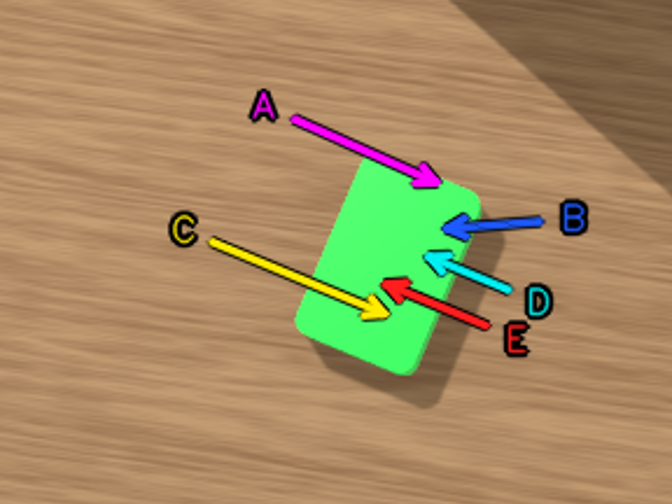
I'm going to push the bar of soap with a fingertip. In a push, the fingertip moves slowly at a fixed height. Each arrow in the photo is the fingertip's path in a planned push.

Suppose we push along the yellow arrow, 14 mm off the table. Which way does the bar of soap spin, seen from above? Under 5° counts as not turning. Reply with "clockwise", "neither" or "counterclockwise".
counterclockwise
